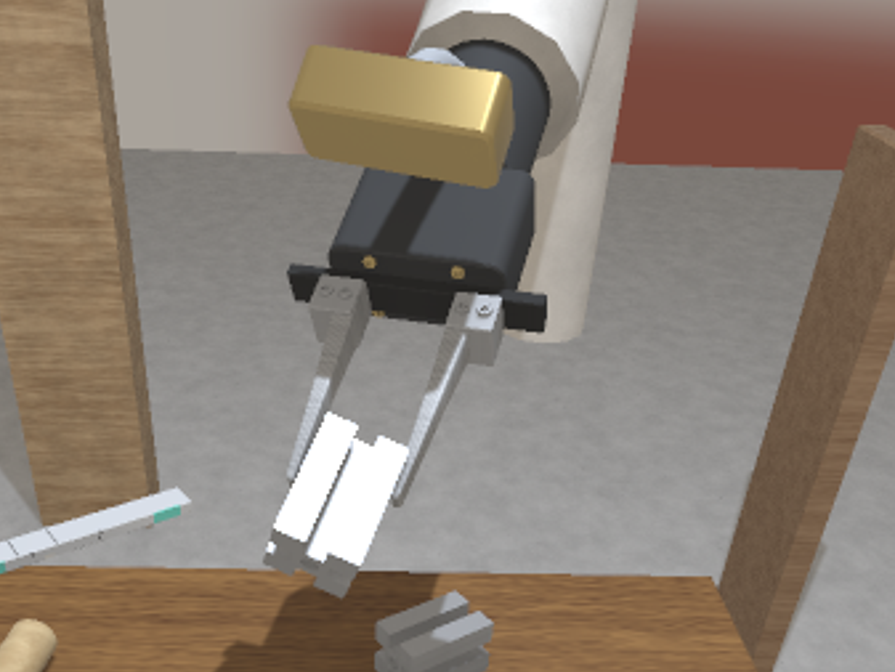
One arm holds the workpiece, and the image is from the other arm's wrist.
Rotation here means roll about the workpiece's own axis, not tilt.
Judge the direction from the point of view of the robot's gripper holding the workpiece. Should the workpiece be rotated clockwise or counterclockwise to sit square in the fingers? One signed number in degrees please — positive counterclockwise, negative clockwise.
-21
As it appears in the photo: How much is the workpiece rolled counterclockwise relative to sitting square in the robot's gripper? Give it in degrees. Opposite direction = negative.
-21
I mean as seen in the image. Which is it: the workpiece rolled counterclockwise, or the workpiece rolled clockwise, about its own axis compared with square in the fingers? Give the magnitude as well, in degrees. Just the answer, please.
clockwise, 21°
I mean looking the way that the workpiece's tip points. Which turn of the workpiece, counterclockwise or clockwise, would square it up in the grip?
clockwise
